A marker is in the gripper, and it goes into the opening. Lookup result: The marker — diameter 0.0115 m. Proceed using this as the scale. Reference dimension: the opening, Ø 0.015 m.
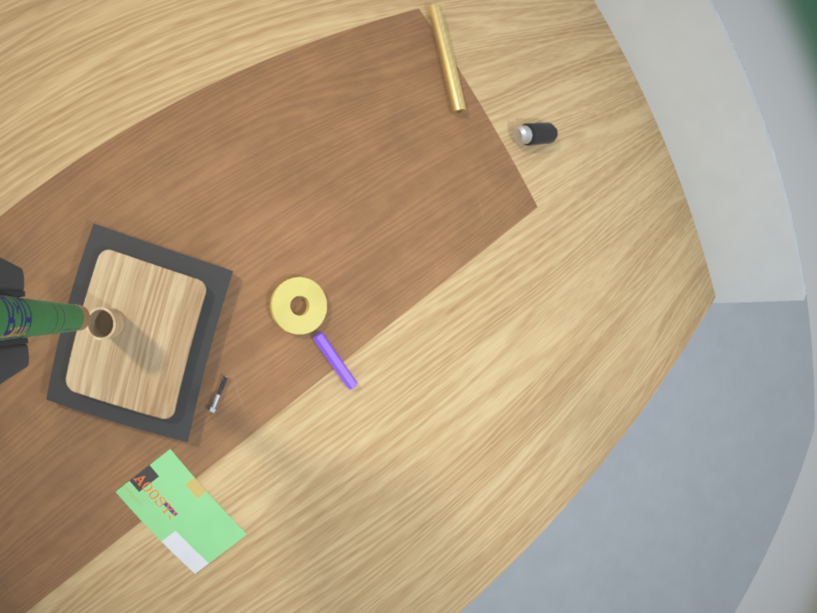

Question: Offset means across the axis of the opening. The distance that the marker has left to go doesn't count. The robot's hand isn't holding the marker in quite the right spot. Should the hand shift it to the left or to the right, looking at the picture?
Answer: It should shift it to the right.
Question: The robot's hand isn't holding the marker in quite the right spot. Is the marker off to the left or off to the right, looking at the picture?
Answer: It's off to the left.
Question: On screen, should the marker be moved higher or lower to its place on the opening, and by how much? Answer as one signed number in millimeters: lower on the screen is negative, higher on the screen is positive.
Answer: -3 mm
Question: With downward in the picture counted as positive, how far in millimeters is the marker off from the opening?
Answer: -3 mm
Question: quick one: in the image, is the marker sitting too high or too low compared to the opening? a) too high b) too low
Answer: a
